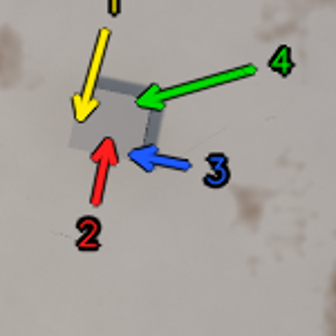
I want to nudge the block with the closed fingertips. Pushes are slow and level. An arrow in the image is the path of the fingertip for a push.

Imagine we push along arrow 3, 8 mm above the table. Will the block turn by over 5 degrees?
Yes.
